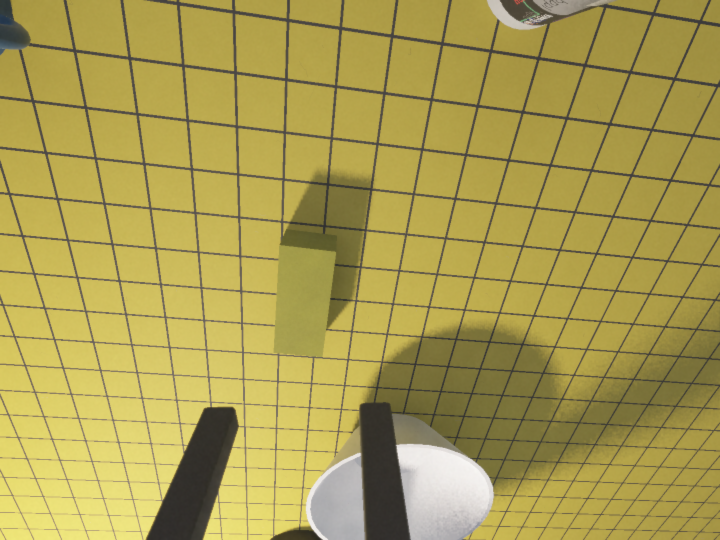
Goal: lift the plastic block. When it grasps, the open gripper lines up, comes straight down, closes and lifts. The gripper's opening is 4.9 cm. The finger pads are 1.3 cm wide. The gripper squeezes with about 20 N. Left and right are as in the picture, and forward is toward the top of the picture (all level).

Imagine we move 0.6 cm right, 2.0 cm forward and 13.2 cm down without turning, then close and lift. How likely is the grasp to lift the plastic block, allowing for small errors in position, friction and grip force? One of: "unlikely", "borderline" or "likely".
unlikely

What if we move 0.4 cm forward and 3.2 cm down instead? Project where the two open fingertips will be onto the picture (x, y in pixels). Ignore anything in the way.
(254, 355) and (356, 352)

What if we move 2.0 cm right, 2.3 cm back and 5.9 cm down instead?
(304, 360) and (388, 358)

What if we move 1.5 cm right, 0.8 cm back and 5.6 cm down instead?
(294, 344) and (381, 342)

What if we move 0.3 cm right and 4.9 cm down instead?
(268, 339) and (360, 338)

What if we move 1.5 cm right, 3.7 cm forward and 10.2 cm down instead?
(297, 239) and (377, 238)

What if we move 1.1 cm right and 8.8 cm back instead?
(286, 536) and (381, 532)

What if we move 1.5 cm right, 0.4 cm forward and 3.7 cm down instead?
(287, 346) and (385, 344)

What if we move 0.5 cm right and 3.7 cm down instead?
(267, 354) and (365, 352)
